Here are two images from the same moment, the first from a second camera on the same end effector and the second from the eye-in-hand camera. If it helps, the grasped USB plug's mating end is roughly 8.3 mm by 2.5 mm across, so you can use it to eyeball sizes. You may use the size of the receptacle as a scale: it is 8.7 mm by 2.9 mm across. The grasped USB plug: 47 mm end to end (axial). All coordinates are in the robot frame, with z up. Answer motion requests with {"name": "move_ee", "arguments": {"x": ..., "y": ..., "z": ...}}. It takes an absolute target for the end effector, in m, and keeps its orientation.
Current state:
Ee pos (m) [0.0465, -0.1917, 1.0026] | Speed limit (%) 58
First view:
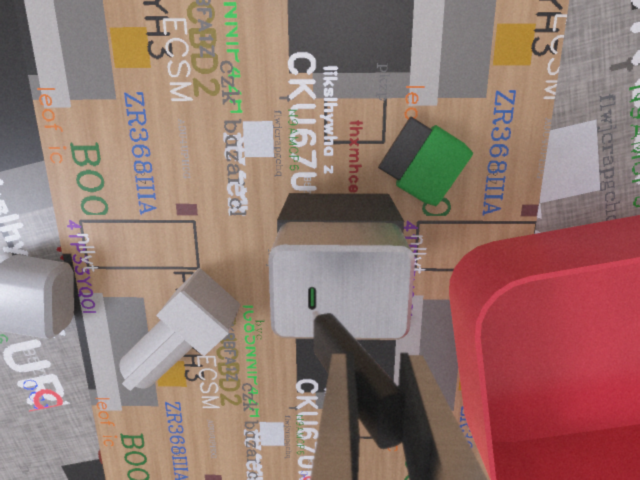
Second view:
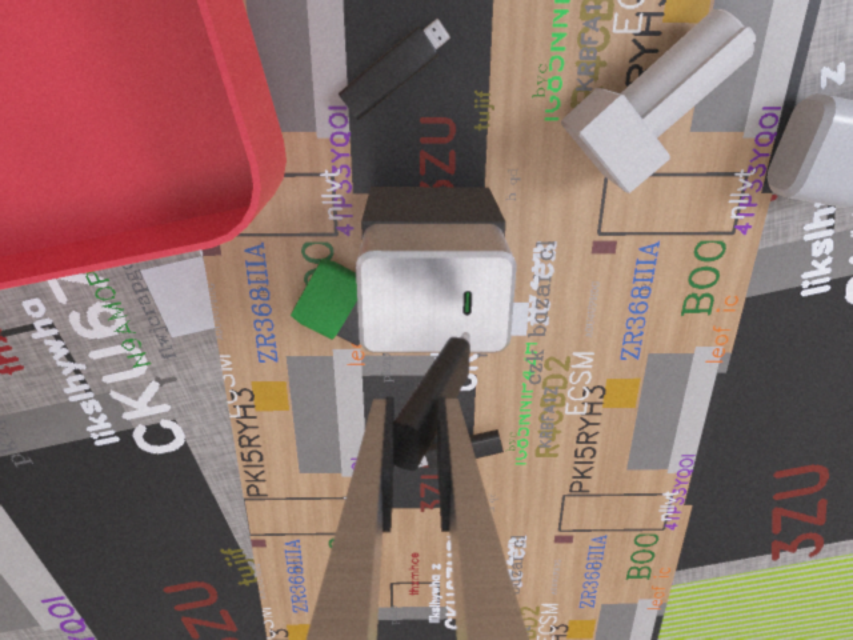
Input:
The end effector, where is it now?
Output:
[0.0465, -0.1917, 1.0026]
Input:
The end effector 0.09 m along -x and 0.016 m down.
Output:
{"name": "move_ee", "arguments": {"x": -0.0435, "y": -0.1917, "z": 0.9866}}
